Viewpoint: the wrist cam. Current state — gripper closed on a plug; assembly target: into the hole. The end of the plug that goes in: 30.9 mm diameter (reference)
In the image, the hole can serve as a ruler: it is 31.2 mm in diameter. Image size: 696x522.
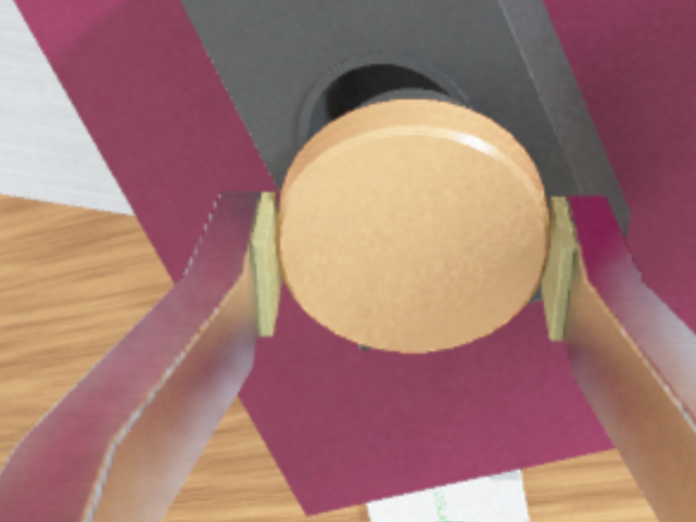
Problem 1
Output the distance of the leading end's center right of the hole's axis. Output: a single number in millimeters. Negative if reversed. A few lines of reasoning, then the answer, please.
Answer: Leading end at (412, 161), hole at (388, 146)
Gap along the axis ≈ 5.8 mm
Pushed straight in, it lands at (420, 149)
Its miss has a component of 32.0 px right
Scale that way ≈ 5.32 px/mm
Offset = 32.0 / 5.32 = 6.0 mm
So: +6.0
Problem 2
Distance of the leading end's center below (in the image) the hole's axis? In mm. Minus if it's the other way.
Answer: +0.1
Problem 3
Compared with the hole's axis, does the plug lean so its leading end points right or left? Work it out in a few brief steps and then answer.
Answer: Leading end at (412, 161)
20 mm back along its center line: (412, 224)
If it were straight, that would be at (381, 205)
The difference has a component of 30.2 px right
At about 6.02 px/mm, that's 30.2 / 6.02 = 5.0 mm
Its back end leans asin(5.0 / 20) = 14° that way, so its leading end points left
So: Left
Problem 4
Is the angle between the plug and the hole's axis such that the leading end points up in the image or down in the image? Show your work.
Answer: Leading end at (412, 161)
20 mm back along its center line: (412, 224)
If it were straight, that would be at (381, 205)
The difference has a component of 17.0 px down in the image
At about 5.63 px/mm, that's 17.0 / 5.63 = 3.0 mm
Its back end leans asin(3.0 / 20) = 9° that way, so its leading end points up in the image
So: Up
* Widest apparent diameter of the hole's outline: 170 px
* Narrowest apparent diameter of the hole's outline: 152 px
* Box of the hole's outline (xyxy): [308, 63, 471, 223]
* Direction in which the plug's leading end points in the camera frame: [0.00, -0.57, 0.82]
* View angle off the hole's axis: 26°
